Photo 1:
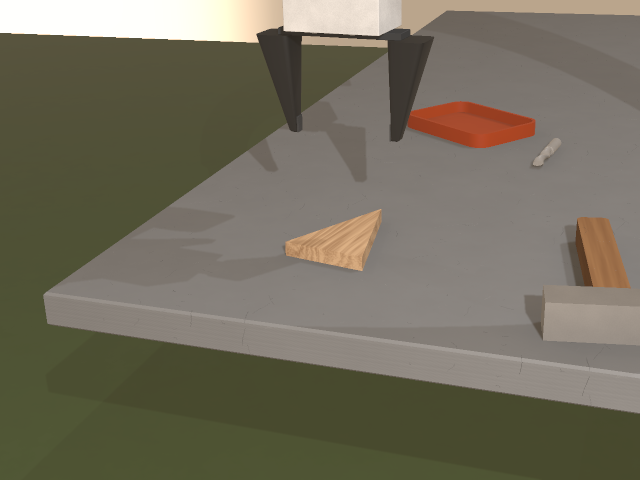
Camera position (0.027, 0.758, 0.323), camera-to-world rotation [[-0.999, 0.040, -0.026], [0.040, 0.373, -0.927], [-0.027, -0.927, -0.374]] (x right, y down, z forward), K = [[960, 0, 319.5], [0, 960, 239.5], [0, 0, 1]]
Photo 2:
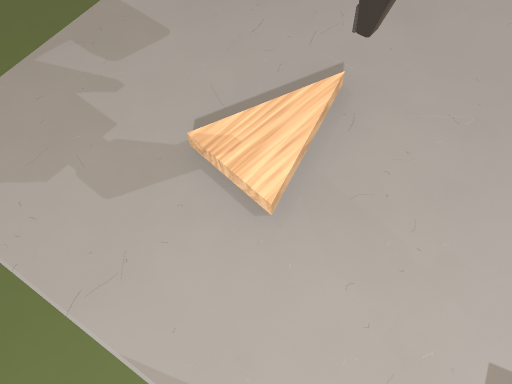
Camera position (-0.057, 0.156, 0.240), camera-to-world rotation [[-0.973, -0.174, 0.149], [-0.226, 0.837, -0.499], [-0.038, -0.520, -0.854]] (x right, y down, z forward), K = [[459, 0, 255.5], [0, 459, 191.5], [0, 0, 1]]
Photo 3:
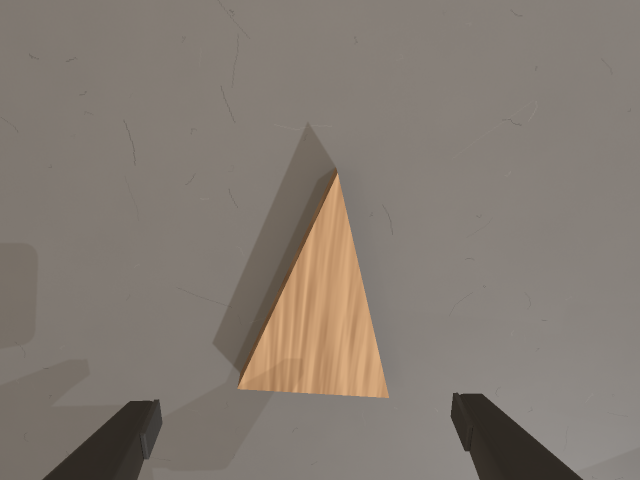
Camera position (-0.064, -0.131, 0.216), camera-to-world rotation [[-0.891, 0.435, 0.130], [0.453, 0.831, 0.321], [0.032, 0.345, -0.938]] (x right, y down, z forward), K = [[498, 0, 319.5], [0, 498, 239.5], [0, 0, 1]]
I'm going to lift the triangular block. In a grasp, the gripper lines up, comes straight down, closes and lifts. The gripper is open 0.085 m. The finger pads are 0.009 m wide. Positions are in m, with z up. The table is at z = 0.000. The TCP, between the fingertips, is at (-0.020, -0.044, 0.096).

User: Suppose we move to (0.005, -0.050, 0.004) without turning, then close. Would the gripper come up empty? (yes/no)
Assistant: yes

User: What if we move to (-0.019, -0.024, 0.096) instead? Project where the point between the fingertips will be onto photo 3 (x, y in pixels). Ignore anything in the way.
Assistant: (335, 456)

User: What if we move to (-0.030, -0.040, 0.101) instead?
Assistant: (347, 417)
